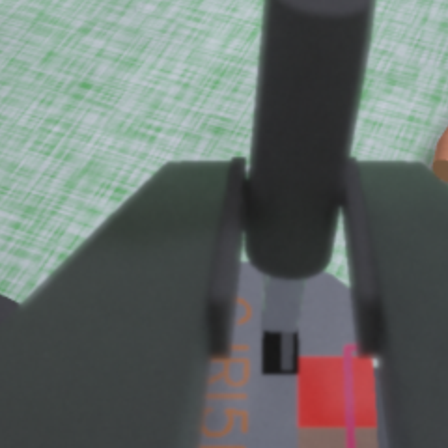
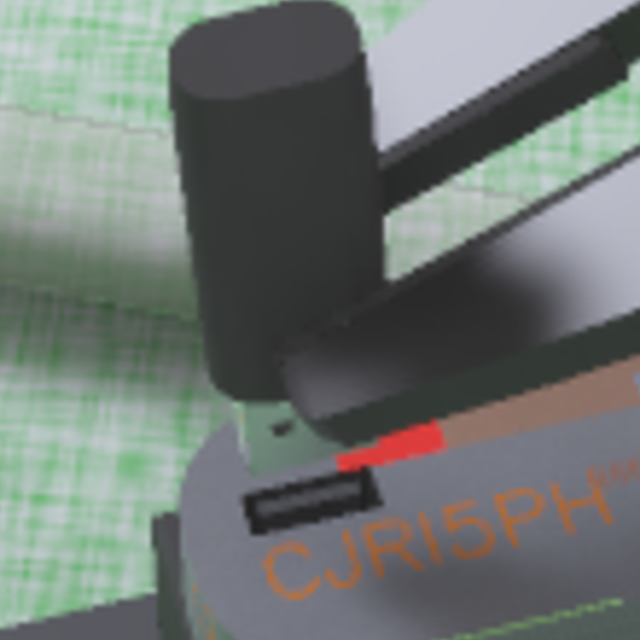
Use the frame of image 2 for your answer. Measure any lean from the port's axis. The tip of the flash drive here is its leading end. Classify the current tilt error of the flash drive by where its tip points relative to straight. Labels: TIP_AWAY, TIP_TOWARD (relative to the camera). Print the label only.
TIP_TOWARD

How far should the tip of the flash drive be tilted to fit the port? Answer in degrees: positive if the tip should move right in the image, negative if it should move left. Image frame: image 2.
-4°

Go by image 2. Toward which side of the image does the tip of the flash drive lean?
Right
